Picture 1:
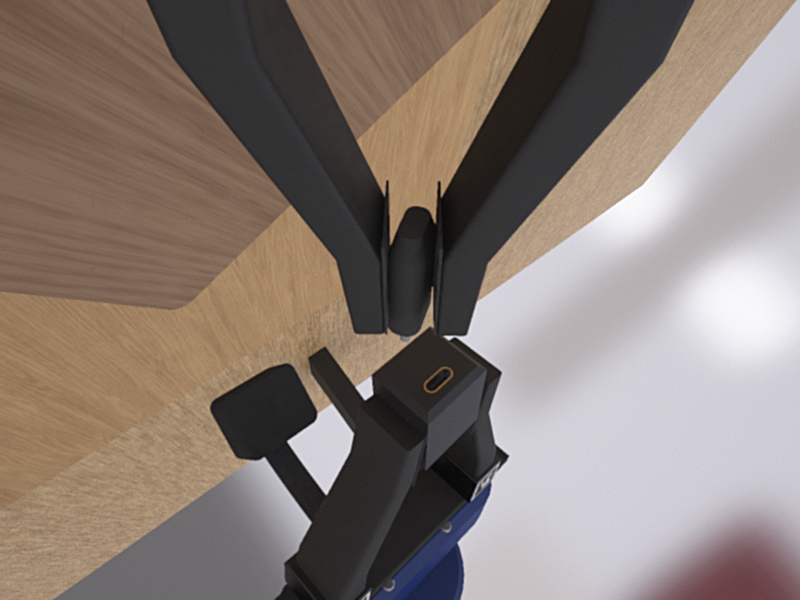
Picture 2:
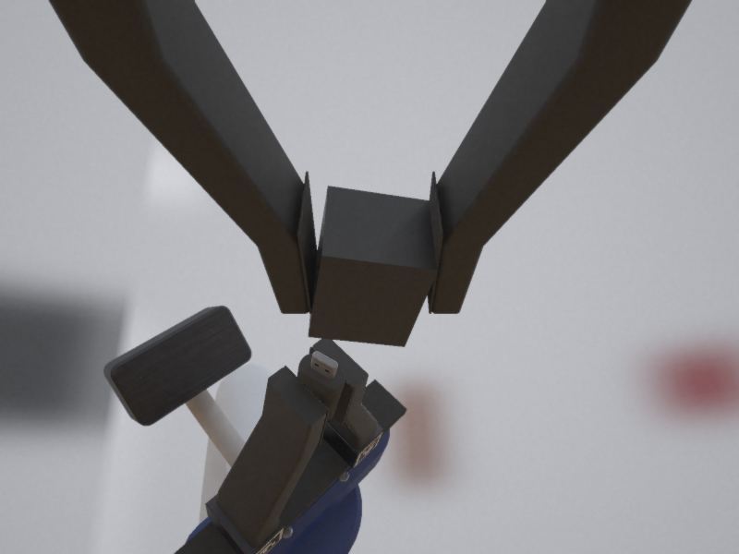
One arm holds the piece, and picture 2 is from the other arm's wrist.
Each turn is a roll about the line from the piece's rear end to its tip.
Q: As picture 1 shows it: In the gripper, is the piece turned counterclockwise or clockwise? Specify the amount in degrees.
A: 16.7° clockwise
